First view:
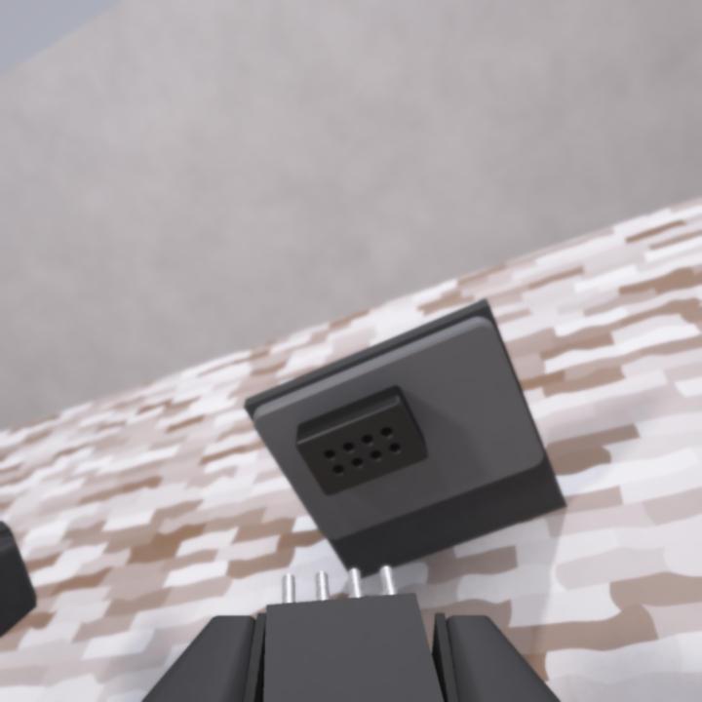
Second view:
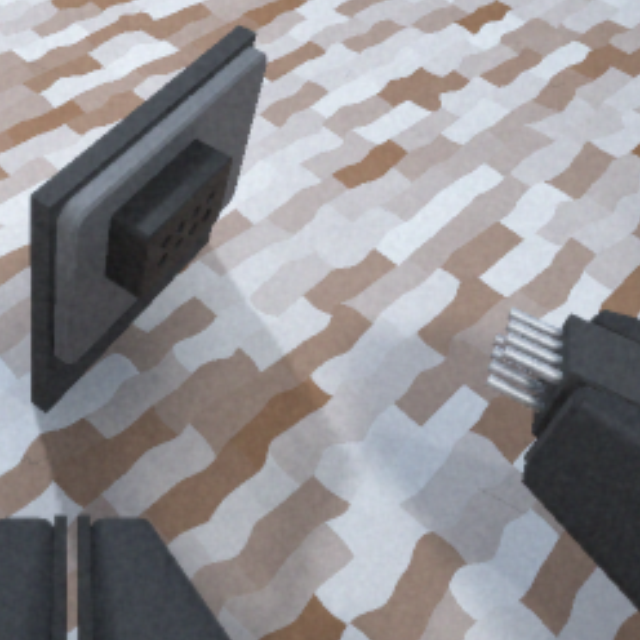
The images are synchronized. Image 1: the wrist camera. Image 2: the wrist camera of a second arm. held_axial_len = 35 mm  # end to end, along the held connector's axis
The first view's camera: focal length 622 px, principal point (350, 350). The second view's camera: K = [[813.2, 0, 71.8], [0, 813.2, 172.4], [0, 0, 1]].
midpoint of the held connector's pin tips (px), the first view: (337, 587)
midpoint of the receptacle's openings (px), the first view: (362, 451)
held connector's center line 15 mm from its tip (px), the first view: (346, 670)
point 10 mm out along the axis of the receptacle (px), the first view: (364, 477)
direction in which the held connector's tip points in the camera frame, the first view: [-0.10, -0.40, 0.91]
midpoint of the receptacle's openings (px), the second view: (187, 228)
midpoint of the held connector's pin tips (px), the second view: (499, 344)
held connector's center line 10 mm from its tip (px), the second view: (569, 378)
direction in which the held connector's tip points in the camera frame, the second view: [-0.82, -0.41, 0.39]
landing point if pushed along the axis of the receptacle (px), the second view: (197, 175)
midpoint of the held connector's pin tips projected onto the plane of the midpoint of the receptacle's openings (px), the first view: (336, 406)

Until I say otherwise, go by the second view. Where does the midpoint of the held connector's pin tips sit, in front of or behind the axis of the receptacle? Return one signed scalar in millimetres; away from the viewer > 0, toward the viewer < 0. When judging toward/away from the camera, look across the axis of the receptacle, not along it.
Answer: -11.0

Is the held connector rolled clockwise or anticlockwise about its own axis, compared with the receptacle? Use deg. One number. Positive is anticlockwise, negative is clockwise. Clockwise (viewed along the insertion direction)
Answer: -25

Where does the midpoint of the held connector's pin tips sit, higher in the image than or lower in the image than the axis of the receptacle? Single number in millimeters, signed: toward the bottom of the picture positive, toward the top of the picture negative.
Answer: -9.5

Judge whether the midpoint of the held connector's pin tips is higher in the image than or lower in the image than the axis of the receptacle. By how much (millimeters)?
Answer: higher, 9.5 mm

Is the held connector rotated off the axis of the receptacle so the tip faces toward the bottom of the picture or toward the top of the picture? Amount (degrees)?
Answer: down, 4°

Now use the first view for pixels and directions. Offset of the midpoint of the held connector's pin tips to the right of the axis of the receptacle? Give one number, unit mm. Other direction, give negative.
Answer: -5.7

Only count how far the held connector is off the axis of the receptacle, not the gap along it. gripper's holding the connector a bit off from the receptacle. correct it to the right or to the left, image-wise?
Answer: to the right
